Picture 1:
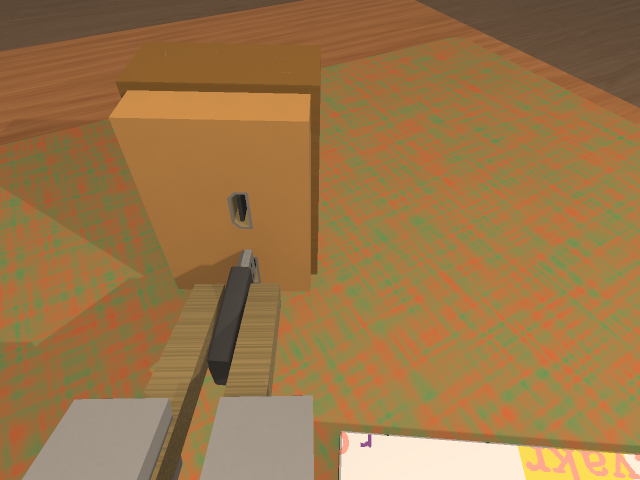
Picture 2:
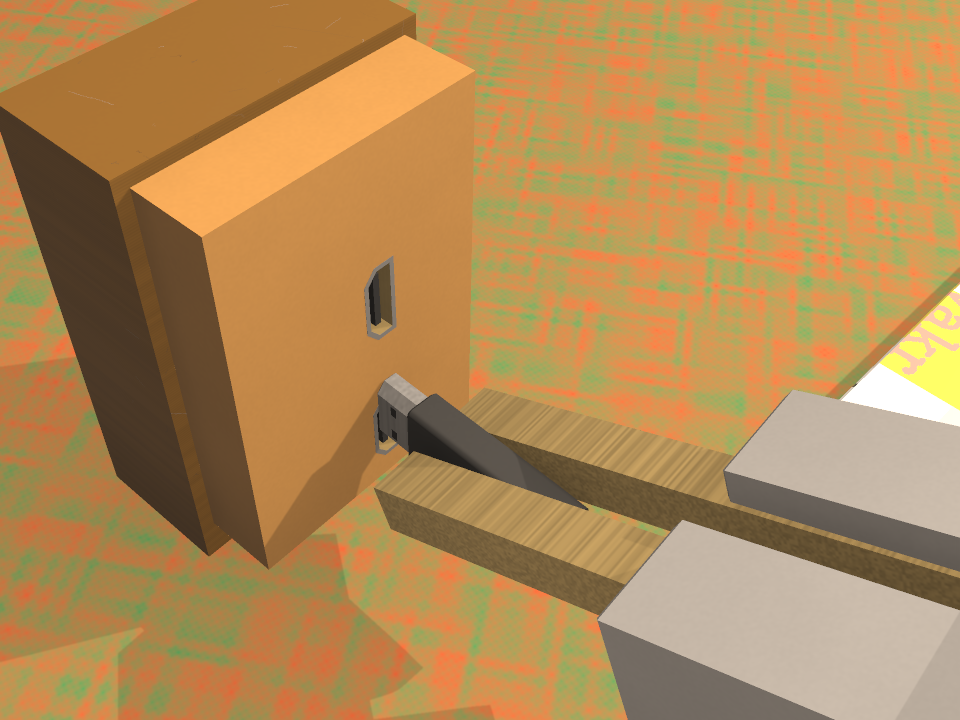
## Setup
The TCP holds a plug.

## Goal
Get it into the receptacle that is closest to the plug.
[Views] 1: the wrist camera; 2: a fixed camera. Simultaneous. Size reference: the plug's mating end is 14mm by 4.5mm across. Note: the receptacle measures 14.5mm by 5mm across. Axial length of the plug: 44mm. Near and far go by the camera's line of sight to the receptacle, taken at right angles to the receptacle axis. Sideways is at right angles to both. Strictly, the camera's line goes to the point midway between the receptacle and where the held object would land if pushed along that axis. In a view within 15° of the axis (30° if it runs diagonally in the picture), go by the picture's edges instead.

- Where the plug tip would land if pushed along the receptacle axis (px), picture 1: (248, 260)
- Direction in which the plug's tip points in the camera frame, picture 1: [0.06, -0.73, 0.68]
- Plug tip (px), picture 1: (248, 261)
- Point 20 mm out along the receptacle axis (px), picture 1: (243, 314)
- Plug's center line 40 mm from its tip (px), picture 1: (224, 360)
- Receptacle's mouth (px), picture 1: (250, 270)

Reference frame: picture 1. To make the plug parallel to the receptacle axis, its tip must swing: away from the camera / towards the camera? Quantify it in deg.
Away, 1°

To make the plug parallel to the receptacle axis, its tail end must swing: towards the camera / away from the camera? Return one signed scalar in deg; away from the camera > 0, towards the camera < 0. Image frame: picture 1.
-1
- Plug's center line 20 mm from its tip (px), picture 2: (465, 466)

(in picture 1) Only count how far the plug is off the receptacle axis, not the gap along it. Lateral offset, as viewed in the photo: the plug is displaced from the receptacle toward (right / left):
Left

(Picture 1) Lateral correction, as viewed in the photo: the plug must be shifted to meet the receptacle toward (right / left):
Right
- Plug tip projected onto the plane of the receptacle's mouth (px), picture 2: (385, 403)
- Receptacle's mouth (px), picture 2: (387, 424)
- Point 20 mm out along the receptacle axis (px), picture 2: (468, 481)

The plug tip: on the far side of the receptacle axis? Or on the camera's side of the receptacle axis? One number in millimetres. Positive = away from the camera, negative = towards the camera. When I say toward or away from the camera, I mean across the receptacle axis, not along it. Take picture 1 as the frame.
-5.6

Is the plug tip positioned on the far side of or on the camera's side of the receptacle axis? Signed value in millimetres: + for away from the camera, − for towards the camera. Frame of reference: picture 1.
-5.6
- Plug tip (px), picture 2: (386, 404)

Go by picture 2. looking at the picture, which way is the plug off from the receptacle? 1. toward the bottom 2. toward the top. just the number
2

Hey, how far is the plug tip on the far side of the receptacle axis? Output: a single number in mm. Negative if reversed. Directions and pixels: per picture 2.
-5.0

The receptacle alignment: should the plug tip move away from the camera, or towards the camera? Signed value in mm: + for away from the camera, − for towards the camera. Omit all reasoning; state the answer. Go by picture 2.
5.0
